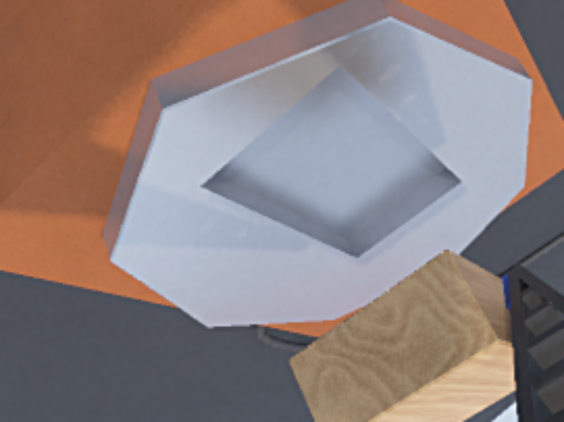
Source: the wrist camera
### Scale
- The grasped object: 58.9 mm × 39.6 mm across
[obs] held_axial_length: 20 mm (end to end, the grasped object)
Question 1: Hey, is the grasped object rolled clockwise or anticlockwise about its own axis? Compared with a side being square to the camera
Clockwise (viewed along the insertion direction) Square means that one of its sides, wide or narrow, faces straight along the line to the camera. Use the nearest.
anticlockwise

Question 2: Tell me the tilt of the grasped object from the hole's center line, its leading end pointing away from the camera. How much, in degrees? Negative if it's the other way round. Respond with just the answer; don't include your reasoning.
-3

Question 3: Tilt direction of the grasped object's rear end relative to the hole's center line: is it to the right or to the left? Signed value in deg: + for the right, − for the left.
2
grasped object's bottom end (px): (430, 322)
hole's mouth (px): (350, 183)
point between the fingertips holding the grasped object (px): (441, 330)
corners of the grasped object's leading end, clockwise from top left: (291, 357), (445, 249), (530, 296), (420, 367)
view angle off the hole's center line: 53 degrees
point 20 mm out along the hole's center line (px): (379, 243)
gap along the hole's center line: 45.5 mm
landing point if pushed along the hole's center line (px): (360, 177)
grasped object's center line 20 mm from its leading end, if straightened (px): (466, 396)
